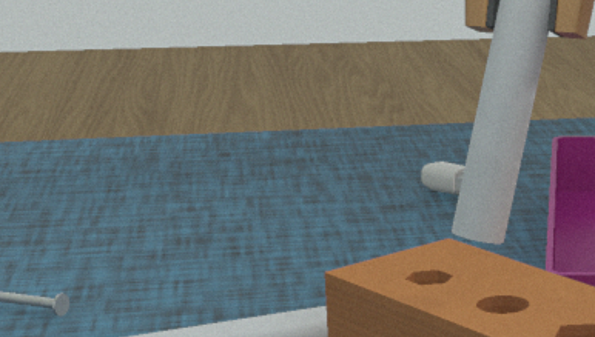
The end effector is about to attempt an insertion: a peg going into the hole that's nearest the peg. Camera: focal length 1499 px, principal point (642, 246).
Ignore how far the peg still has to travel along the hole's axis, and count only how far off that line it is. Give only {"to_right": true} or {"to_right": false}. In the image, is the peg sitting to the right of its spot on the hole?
{"to_right": false}
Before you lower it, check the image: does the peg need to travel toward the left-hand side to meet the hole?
No
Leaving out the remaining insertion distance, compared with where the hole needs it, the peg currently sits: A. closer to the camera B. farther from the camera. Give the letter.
B
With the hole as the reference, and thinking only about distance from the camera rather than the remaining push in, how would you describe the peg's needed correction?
Closer to the camera
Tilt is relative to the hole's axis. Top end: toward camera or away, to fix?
toward
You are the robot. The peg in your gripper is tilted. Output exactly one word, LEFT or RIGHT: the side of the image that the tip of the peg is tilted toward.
LEFT
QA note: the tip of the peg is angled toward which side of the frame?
Left
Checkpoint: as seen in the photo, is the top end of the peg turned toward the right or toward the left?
right
